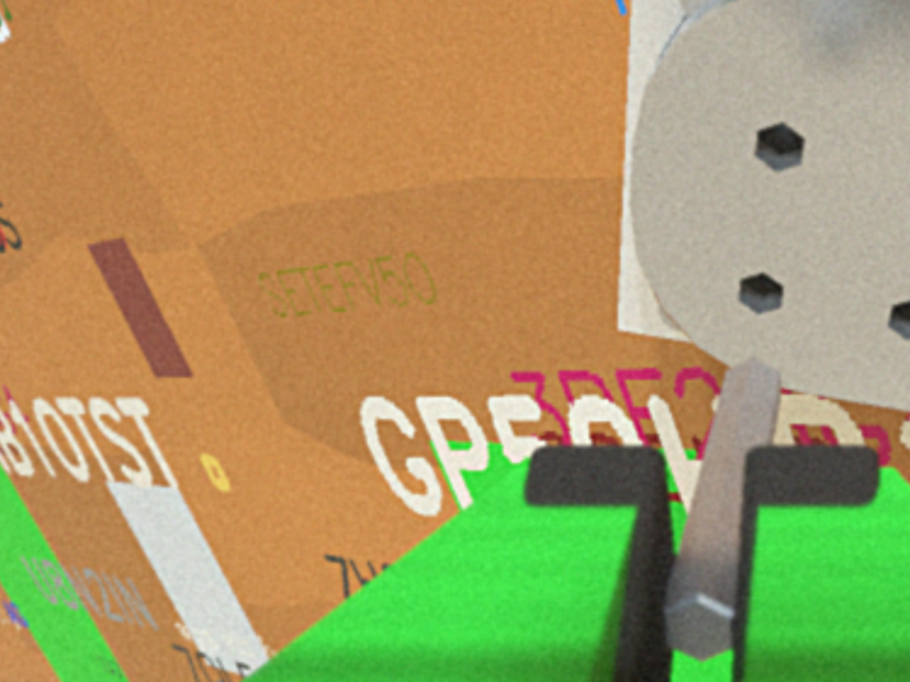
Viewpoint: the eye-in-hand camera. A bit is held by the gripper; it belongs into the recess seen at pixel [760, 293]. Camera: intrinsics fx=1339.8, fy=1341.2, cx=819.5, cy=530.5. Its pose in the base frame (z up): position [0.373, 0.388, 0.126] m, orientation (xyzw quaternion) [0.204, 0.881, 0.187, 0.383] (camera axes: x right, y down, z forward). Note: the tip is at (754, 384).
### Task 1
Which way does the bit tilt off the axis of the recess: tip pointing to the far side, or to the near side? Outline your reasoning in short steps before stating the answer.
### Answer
Tip at (754, 384)
30 mm back along its center line: (703, 610)
If it were straight, that would be at (687, 681)
The difference has a component of 65.5 px to the near side
At about 11.36 px/mm, that's 65.5 / 11.36 = 5.8 mm
Its back end leans asin(5.8 / 30) = 11° that way, so its tip points to the far side
Final answer: far side
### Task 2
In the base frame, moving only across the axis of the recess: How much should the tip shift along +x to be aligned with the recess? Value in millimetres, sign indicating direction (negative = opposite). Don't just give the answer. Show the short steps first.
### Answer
Move right ≈ -1.2 mm, along [-0.50, 0.69, -0.52]
Move to the far side ≈ 12.5 mm, along [0.80, 0.60, 0.04]
x: -1.2 × -0.5 + 12.5 × 0.8 = 10.6 mm
Final answer: +10.6
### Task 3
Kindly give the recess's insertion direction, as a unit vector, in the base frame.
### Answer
[0.34, -0.39, -0.85]
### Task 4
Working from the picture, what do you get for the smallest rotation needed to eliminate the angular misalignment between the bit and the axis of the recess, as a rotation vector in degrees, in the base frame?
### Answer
[-6, 8, -6]
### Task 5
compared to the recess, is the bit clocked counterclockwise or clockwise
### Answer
counterclockwise
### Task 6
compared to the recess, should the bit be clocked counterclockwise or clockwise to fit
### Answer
clockwise
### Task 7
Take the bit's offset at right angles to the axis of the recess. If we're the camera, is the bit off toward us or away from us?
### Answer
toward us
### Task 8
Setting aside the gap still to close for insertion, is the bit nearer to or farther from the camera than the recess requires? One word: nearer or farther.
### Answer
nearer
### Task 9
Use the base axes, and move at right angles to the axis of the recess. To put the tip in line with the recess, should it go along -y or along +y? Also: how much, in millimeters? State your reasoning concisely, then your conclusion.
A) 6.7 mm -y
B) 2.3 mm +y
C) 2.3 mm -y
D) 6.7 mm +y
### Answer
Move right ≈ -1.2 mm, along [-0.50, 0.69, -0.52]
Move to the far side ≈ 12.5 mm, along [0.80, 0.60, 0.04]
y: -1.2 × 0.69 + 12.5 × 0.6 = 6.7 mm
Final answer: D
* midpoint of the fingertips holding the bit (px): (711, 525)
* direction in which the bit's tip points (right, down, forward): [0.05, -0.52, 0.85]
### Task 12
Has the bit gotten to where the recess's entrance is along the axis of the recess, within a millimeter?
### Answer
no
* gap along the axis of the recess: 31.2 mm
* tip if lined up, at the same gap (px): (712, 498)
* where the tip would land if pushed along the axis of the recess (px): (798, 186)
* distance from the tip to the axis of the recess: 12.6 mm
